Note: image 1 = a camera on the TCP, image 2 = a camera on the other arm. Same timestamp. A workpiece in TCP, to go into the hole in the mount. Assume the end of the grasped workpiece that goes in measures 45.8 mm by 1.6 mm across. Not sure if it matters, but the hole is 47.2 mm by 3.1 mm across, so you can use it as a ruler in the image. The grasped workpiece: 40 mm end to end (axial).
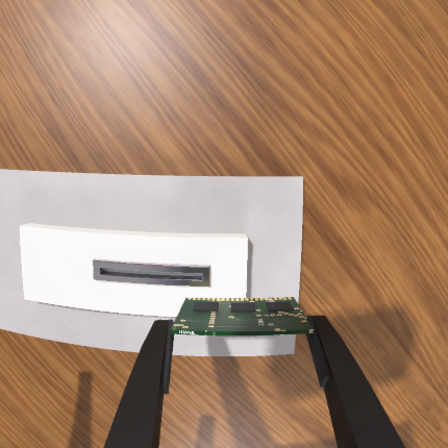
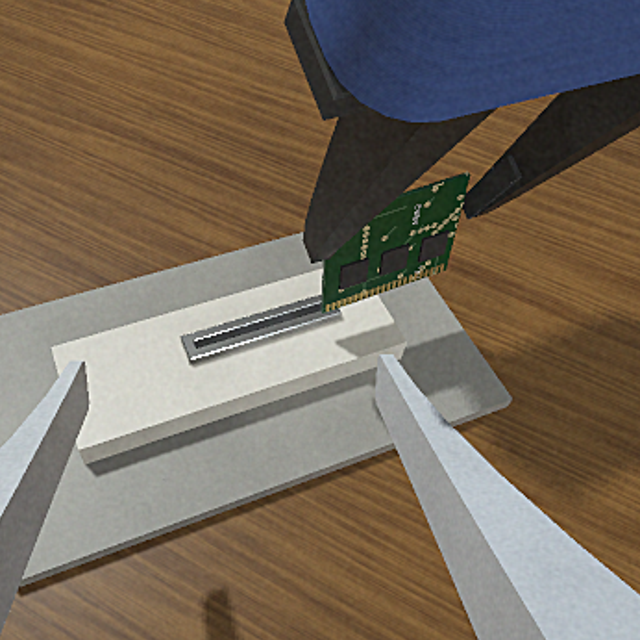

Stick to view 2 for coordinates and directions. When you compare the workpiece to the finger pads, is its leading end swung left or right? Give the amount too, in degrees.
Right, 3.9°
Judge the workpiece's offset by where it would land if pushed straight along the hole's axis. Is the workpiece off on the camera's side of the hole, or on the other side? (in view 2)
the other side
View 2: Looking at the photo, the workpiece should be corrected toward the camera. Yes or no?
Yes
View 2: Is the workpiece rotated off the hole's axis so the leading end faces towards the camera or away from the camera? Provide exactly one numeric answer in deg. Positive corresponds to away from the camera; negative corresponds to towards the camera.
-2.1
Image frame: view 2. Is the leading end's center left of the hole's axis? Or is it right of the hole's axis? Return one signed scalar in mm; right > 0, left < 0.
37.5
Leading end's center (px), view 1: [239, 299]
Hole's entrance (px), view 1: [149, 274]
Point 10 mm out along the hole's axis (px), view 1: [145, 281]
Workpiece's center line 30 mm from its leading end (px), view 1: [241, 323]
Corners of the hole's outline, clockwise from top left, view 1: [99, 267], [202, 273], [202, 280], [99, 274]
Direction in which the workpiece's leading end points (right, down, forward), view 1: [0.07, 0.17, 0.98]
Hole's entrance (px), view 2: [262, 323]
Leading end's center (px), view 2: [384, 290]
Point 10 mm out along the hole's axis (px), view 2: [263, 305]
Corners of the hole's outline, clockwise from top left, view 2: [193, 340], [324, 300], [328, 307], [196, 348]
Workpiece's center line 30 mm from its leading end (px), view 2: [395, 221]
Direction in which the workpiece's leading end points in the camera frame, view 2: [0.05, 0.62, 0.78]
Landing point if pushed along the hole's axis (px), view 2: [379, 307]
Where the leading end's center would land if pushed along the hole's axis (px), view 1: [238, 292]
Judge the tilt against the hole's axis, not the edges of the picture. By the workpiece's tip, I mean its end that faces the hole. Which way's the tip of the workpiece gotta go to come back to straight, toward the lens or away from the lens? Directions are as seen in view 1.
Toward
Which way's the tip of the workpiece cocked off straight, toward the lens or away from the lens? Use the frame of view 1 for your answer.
Away
